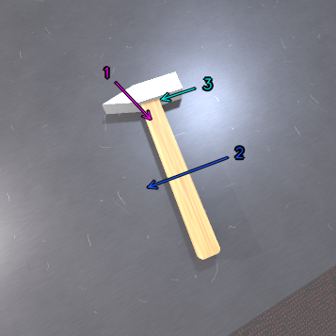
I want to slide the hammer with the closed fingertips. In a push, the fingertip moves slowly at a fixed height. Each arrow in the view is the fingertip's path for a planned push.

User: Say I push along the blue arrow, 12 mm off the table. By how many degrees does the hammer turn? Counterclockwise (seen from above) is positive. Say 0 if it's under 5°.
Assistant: -25
